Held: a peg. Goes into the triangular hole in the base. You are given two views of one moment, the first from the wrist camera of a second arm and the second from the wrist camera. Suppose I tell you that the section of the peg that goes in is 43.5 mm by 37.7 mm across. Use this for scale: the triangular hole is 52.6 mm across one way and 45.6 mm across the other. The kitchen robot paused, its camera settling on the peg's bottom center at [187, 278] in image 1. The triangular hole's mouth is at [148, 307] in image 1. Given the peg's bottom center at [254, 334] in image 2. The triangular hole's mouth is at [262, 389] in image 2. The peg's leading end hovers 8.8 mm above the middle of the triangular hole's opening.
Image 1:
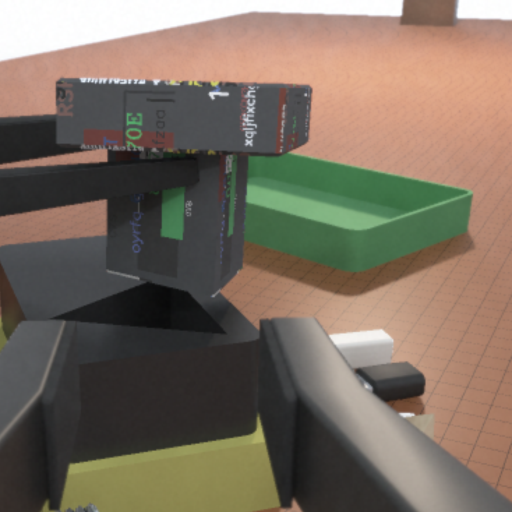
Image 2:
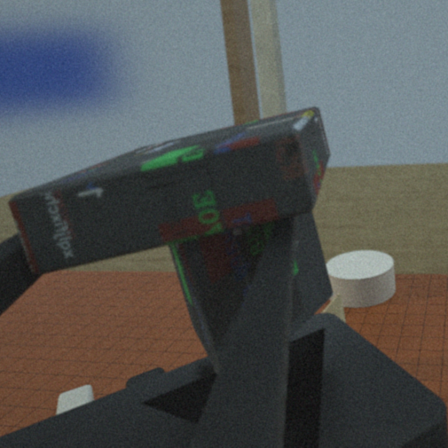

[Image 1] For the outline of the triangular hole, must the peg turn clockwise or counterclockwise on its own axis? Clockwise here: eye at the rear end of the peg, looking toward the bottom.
Counterclockwise
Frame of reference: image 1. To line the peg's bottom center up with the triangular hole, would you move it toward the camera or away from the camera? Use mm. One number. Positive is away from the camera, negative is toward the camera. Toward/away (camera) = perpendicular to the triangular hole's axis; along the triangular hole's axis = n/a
-1
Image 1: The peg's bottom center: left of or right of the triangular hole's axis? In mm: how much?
Right, 11 mm
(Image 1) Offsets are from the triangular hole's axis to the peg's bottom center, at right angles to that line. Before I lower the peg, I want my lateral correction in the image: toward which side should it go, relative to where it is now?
The left.
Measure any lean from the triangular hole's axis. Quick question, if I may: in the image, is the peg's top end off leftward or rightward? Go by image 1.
It is off 2° rightward.
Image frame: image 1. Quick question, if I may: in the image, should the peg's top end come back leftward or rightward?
It should come back 2° leftward.
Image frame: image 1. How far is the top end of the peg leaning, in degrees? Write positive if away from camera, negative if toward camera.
+8°
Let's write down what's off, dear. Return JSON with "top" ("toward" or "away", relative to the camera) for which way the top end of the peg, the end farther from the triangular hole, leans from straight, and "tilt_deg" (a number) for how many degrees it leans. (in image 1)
{"top": "away", "tilt_deg": 8}
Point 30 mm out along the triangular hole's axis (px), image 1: [147, 208]
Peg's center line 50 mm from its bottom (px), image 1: [193, 101]
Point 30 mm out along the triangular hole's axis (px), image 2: [249, 277]
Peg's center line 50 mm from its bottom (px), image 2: [204, 159]
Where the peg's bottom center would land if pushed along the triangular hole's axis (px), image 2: [257, 364]
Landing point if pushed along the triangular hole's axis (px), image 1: [187, 306]
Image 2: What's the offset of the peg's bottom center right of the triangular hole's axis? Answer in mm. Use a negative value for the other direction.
0
